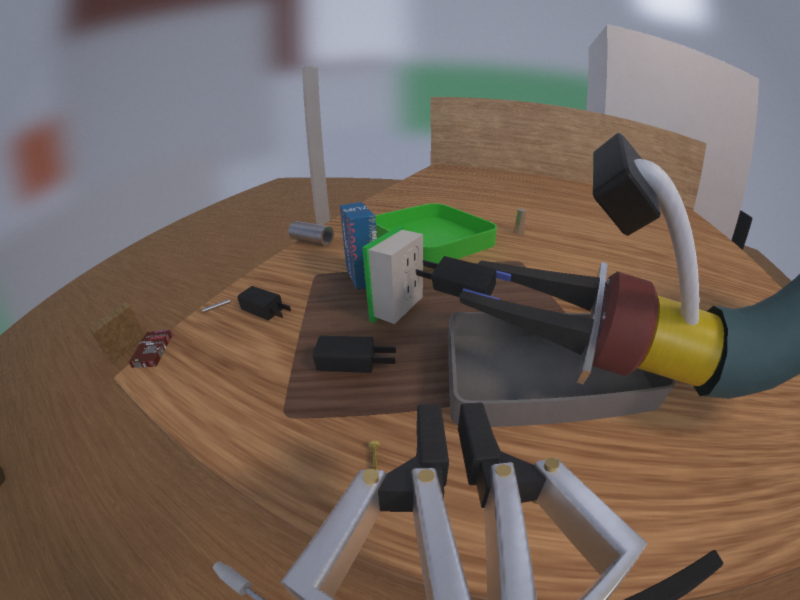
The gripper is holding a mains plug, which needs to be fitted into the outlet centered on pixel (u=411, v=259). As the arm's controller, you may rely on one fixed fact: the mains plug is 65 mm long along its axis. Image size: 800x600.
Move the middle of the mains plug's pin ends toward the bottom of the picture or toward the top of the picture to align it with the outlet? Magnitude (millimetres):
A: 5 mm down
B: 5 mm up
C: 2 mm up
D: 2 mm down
B
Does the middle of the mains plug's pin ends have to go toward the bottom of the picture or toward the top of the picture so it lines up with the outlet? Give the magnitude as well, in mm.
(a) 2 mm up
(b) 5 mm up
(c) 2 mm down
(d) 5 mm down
b
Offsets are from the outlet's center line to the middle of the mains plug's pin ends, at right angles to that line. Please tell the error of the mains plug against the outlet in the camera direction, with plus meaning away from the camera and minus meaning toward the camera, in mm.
-9 mm
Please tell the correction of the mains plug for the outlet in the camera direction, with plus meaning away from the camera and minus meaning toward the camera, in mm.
+9 mm
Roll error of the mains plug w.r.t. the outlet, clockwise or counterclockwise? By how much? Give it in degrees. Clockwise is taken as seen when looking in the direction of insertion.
Unclear from this view: probably between 8° clockwise and 21° counterclockwise. I'd look again from closer, or from another side.
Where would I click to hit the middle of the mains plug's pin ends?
(419, 267)
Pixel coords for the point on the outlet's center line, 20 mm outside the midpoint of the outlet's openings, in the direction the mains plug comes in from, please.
(430, 264)
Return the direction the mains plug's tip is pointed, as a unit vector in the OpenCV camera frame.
[-0.85, -0.26, 0.45]
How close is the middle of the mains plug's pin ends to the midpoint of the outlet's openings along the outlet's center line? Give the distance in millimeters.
15 mm
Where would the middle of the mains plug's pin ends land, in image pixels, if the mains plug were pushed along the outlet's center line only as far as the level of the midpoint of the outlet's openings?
(405, 263)
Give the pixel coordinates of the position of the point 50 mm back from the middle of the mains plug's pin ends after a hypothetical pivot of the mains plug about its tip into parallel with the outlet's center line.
(473, 282)
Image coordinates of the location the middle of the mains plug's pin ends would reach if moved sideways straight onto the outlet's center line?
(425, 262)
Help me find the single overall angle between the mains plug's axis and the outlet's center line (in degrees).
0°
